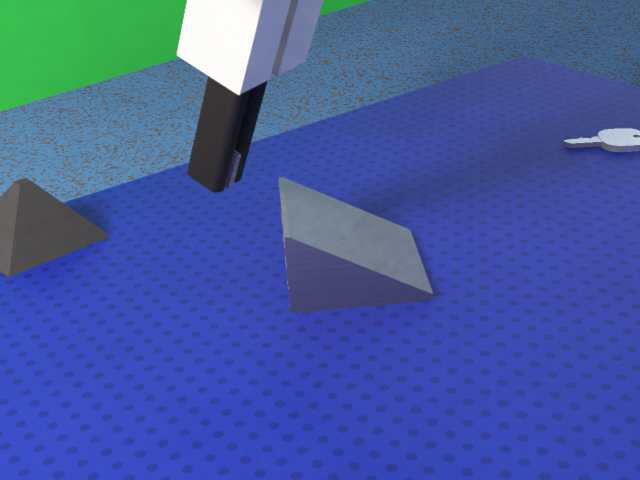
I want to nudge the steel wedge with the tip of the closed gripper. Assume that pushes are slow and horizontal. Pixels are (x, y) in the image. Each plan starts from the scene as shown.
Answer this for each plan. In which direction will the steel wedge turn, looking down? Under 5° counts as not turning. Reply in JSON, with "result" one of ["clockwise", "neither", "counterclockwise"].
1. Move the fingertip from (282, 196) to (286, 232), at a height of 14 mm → {"result": "counterclockwise"}
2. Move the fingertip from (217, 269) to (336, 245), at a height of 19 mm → {"result": "counterclockwise"}
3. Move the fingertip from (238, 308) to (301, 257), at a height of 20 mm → {"result": "neither"}
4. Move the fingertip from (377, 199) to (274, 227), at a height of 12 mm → {"result": "counterclockwise"}
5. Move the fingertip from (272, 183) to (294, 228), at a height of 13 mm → {"result": "counterclockwise"}
